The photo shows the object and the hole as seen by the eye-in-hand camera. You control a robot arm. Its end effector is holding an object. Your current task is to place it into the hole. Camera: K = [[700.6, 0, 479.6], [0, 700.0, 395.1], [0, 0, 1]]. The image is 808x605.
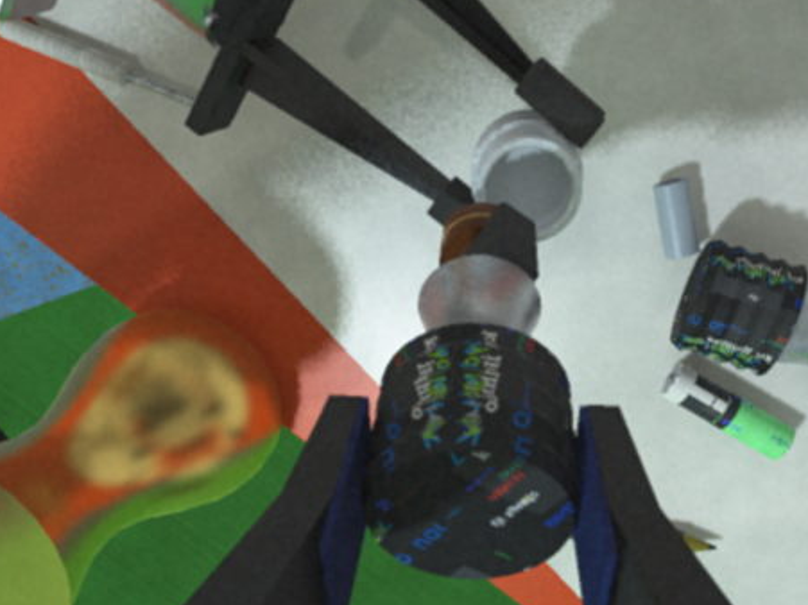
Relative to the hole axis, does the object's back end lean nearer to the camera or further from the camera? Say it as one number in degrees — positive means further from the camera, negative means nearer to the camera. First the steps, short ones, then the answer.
If it were straight, the object would be seen about 23° from end-on
It's seen about 30° from end-on
Its back end leans 30 - 23 = 7° further from the camera, so its tip points nearer to the camera
=> +7
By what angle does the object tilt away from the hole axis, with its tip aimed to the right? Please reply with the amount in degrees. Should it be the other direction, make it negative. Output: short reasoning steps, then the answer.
Tip at (482, 237)
50 mm back along its center line: (477, 352)
If it were straight, that would be at (479, 328)
The difference has a component of 3.4 px to the left
At about 4.52 px/mm, that's 3.4 / 4.52 = 0.8 mm
Its back end leans asin(0.8 / 50) = 1° that way, so its tip points to the right
=> +1
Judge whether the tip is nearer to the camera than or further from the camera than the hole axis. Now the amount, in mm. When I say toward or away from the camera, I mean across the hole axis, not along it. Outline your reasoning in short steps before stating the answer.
Tip at (482, 237), hole at (528, 192)
Gap along the axis ≈ 5.1 mm
Pushed straight in, it lands at (482, 230)
Its miss has a component of 35.6 px further from the camera
Scale that way ≈ 3.48 px/mm
Offset = 35.6 / 3.48 = 10.2 mm
=> further, 10.2 mm
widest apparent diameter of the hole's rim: 89 px
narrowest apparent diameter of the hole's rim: 85 px
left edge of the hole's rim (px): (484, 194)
